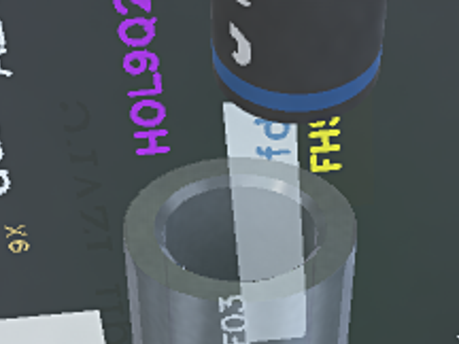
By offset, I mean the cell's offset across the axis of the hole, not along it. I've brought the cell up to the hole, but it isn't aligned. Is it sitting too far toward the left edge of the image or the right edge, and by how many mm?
The right edge, 3.5 mm
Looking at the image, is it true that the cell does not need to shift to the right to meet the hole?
Yes
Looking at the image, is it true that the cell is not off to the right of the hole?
No
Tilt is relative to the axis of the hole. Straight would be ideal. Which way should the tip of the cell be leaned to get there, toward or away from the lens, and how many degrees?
Toward the lens, 11°
